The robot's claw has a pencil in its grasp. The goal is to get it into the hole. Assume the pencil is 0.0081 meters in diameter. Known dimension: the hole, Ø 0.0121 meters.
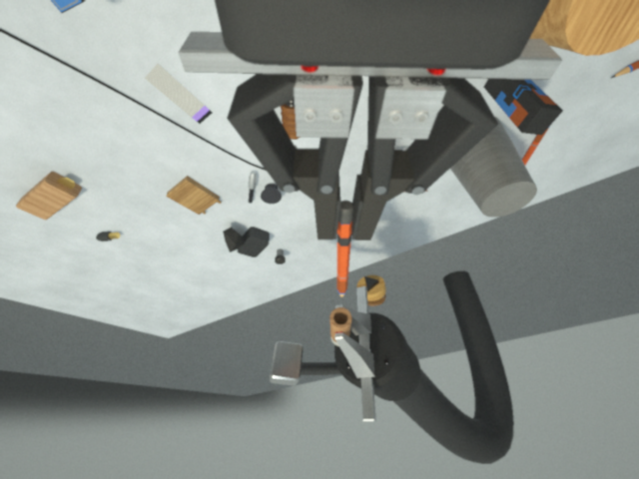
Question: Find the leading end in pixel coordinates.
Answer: (341, 297)
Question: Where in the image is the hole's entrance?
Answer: (340, 317)
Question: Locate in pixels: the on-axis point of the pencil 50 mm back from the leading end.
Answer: (343, 267)
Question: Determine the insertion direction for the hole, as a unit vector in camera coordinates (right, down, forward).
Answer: [0.05, 0.56, 0.83]
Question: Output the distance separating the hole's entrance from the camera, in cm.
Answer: 24.8 cm
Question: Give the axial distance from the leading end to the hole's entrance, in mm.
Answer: 13.0 mm
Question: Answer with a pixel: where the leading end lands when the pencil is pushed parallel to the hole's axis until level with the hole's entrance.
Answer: (341, 303)
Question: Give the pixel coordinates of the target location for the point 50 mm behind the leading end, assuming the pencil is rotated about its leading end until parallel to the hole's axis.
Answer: (343, 267)
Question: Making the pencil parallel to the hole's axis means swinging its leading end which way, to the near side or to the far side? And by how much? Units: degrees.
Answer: 0°
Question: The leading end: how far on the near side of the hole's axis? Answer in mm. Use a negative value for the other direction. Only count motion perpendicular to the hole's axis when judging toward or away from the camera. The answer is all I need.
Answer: -12.5
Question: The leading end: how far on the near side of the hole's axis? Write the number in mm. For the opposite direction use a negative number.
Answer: -12.5
